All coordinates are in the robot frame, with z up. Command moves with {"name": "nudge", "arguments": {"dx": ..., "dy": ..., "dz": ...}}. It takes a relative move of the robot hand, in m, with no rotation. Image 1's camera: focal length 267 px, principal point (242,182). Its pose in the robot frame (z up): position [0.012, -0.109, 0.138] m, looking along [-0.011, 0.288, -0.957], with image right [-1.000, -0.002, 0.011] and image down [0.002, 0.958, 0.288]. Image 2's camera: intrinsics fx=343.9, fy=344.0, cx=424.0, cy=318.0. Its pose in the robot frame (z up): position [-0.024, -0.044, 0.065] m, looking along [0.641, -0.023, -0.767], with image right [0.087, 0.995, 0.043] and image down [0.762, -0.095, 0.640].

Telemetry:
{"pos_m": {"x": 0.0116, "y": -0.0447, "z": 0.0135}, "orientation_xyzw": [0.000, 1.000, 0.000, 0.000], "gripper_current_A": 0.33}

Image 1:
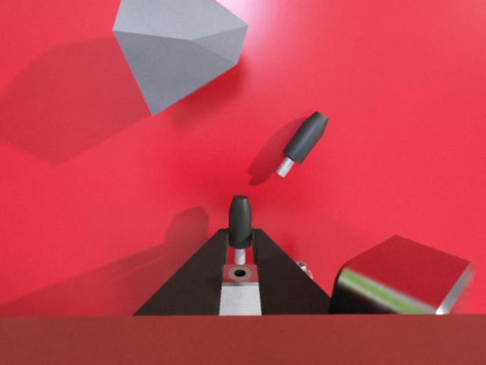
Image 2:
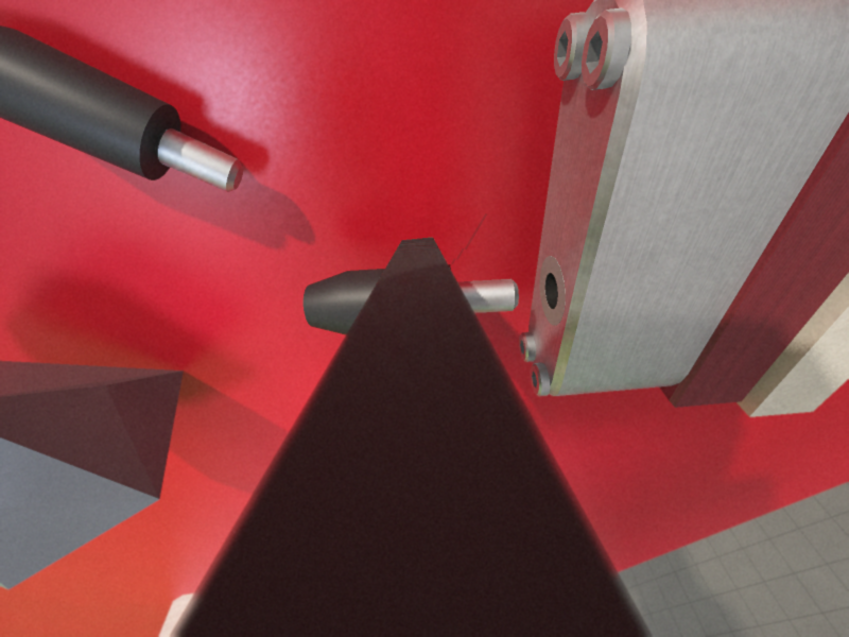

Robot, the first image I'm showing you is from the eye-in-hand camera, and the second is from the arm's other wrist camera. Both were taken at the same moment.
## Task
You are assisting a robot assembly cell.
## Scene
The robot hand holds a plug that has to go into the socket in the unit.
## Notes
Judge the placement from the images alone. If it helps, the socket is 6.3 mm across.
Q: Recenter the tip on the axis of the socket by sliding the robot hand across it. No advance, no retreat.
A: {"name": "nudge", "arguments": {"dx": 0.0000, "dy": 0.0000, "dz": -0.0001}}
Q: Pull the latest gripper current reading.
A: 0.33 A
